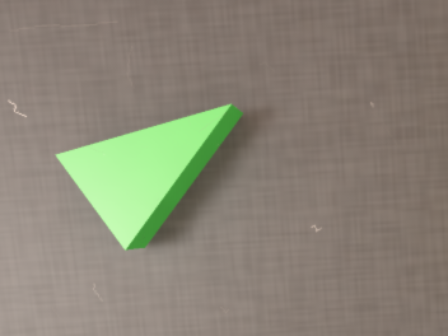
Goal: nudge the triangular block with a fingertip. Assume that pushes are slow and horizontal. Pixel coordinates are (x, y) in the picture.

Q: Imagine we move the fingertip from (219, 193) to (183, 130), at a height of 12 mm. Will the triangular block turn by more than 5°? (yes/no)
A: yes
